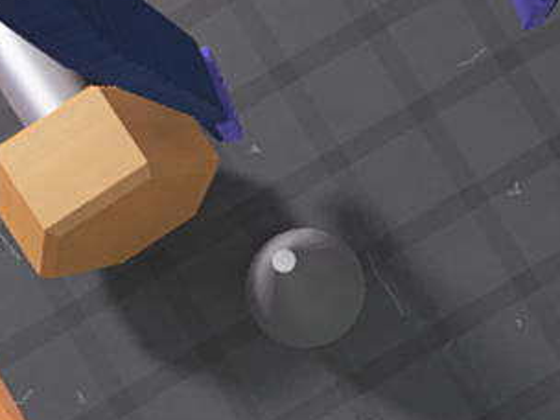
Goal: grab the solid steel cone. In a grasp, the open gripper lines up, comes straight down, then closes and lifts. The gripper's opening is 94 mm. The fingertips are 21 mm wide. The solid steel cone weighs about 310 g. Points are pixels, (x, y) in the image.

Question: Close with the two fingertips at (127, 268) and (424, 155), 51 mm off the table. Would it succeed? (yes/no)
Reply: no
